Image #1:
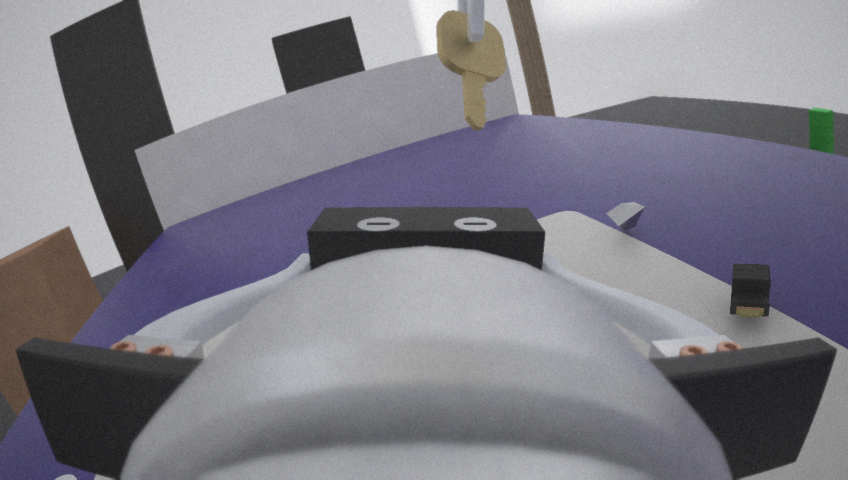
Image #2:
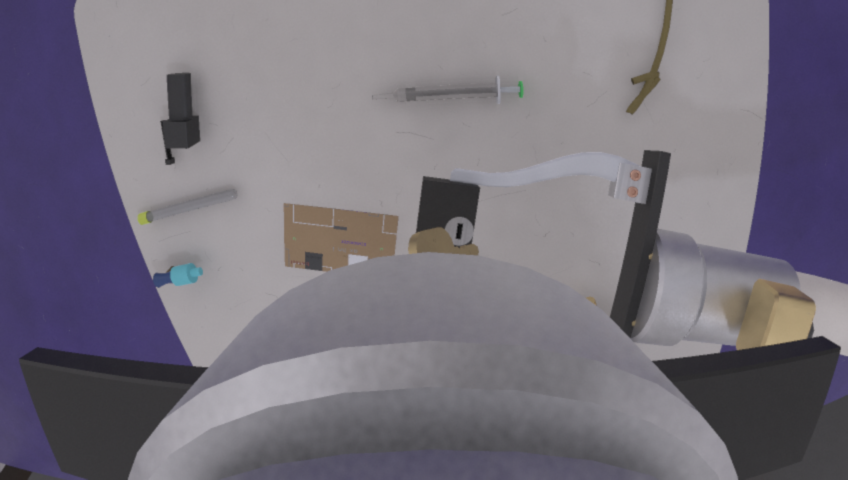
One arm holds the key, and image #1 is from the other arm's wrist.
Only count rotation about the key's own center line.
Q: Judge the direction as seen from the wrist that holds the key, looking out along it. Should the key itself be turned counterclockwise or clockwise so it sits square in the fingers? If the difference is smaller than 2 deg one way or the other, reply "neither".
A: clockwise

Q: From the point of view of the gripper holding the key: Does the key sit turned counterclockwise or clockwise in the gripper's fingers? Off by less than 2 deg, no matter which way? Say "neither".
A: counterclockwise

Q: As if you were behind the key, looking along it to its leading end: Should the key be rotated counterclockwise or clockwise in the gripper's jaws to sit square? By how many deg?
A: clockwise, 17.2 deg

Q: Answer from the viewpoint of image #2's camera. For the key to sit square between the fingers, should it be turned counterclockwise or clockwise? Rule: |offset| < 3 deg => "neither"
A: clockwise
